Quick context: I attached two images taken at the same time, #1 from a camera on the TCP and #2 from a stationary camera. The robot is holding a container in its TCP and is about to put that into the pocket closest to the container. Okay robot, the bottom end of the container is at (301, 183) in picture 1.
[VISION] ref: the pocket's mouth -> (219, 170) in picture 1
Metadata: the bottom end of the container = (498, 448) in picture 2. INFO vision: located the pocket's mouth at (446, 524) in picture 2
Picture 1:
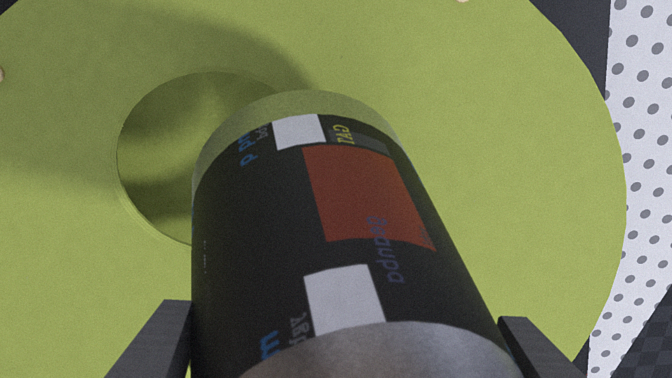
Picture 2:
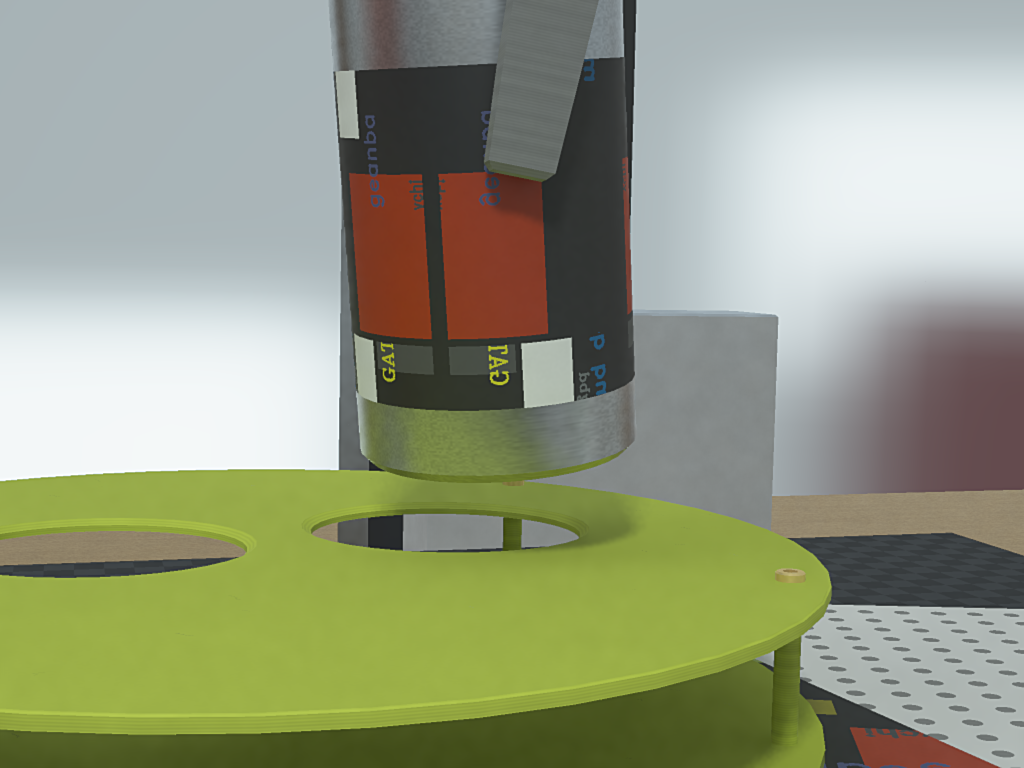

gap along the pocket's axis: 20.1 mm
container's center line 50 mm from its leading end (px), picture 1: (334, 320)
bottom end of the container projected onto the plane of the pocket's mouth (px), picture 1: (299, 151)
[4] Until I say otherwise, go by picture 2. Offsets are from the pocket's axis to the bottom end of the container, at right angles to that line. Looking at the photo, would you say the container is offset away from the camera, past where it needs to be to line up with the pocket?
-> No
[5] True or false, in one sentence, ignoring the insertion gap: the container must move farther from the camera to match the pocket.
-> True, it must move farther from the camera.
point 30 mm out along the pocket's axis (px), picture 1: (209, 224)
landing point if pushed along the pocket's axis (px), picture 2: (496, 543)
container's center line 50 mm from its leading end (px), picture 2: (486, 206)
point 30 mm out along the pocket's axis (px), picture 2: (448, 390)
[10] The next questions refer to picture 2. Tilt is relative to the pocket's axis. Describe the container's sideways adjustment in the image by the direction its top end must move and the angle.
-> Right, 4.2°
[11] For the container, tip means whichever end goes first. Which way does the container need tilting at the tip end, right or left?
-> Left
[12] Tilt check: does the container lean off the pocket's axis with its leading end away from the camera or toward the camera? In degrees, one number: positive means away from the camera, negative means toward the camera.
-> 7.2
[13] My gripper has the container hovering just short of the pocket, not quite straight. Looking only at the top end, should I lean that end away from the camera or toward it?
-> Away from the camera.
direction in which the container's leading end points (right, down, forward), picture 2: [0.05, 0.98, 0.21]
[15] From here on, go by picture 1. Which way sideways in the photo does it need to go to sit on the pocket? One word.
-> left
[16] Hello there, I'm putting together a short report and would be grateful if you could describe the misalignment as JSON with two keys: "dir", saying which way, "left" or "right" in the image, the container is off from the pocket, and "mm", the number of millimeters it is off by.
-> {"dir": "right", "mm": 22.9}
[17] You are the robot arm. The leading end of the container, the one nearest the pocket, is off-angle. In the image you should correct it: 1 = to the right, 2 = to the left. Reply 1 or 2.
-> 1
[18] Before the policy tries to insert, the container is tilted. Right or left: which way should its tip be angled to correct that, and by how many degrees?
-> Right, 6.5 degrees
